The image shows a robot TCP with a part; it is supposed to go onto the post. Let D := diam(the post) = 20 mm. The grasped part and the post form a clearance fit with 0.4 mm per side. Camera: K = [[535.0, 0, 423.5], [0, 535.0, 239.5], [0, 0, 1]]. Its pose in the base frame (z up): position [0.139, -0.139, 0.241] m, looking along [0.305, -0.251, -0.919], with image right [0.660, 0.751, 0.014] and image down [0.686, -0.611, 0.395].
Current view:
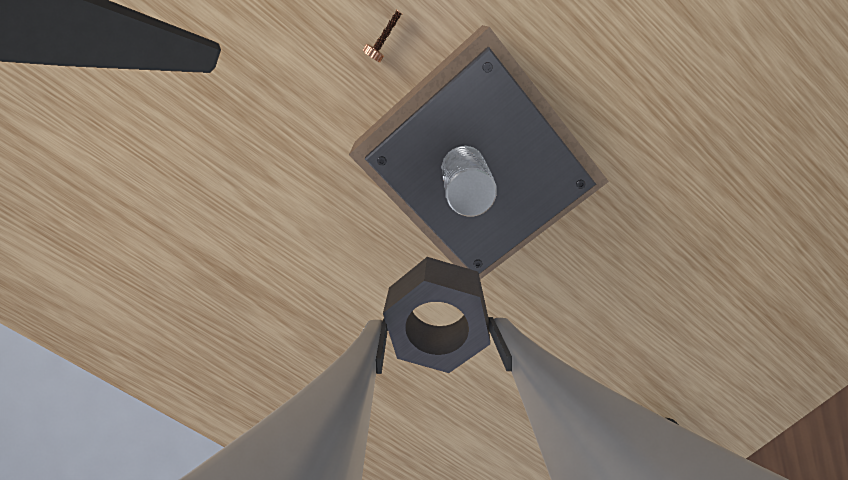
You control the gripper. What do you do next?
Swing the part's tail end 5° right, pivoting on its leading end. Move the part 18.4 mm right and 28.1 mm towards the camera. Then push it straight on.

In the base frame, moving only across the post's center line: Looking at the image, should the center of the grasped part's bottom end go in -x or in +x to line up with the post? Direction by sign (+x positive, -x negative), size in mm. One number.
-14.5

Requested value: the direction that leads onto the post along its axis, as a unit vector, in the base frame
[0.00, 0.00, -1.00]

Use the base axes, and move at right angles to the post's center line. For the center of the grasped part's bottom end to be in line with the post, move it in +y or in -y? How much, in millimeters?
+y, 30.3 mm

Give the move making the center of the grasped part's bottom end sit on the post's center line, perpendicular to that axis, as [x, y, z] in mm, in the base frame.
[-14.5, 30.3, 0.0]

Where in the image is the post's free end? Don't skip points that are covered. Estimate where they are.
(471, 193)

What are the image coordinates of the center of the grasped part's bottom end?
(438, 301)

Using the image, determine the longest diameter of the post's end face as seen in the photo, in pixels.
48 px

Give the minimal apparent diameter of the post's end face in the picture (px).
44 px

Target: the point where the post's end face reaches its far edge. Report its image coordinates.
(474, 215)

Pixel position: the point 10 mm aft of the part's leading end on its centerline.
(437, 317)

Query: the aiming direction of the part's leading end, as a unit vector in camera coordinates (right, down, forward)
[0.06, -0.43, 0.90]

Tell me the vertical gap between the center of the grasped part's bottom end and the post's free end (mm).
28.2 mm

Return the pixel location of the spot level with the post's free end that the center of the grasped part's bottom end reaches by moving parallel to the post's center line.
(436, 266)
